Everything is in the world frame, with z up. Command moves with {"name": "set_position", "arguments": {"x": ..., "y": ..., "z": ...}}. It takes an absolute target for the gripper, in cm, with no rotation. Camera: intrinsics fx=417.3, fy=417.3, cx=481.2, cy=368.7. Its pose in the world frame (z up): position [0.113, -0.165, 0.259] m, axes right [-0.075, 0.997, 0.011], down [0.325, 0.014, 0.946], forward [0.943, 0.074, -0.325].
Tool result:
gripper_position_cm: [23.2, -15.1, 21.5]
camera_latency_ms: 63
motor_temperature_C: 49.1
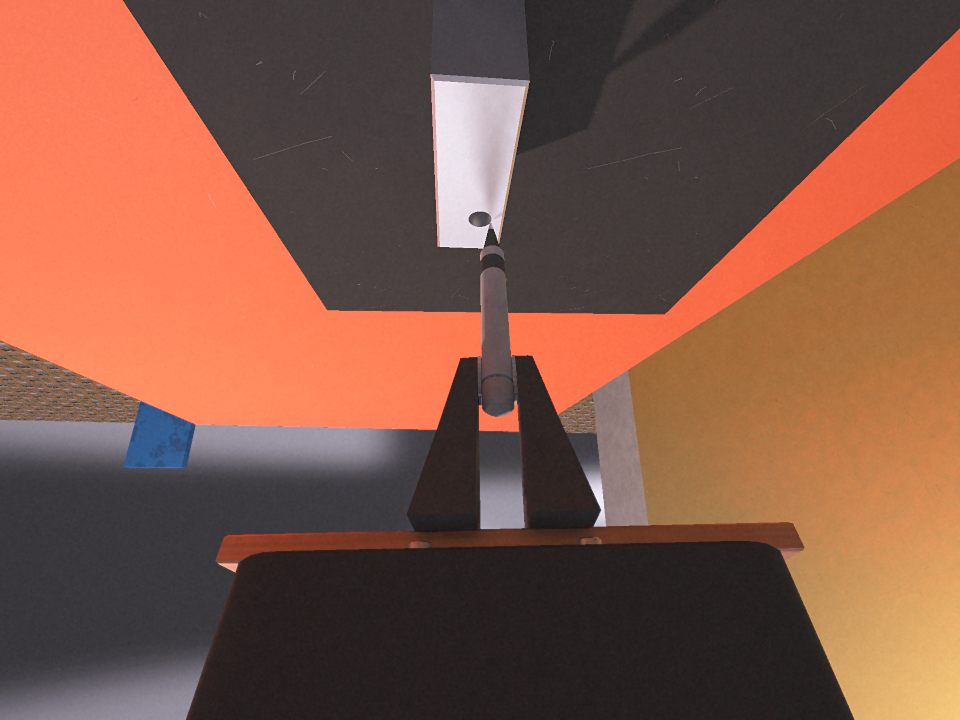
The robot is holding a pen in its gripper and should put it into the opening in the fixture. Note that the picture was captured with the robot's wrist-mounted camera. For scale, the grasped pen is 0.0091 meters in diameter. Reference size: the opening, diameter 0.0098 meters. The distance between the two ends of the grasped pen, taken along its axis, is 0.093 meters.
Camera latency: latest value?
63 ms

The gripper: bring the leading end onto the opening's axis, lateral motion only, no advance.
{"name": "set_position", "arguments": {"x": 23.2, "y": -15.5, "z": 21.5}}

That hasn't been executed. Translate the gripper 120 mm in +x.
{"name": "set_position", "arguments": {"x": 35.2, "y": -15.1, "z": 21.5}}
